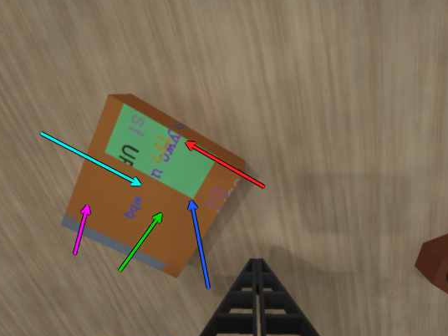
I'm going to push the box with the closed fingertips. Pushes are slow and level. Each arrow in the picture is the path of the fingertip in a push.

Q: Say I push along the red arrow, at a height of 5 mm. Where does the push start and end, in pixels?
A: From (263, 186) to (187, 142)

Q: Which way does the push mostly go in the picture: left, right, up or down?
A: left

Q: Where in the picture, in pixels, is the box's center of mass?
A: (155, 191)

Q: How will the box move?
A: It slides, and turns counterclockwise by about 35° (seen from above).
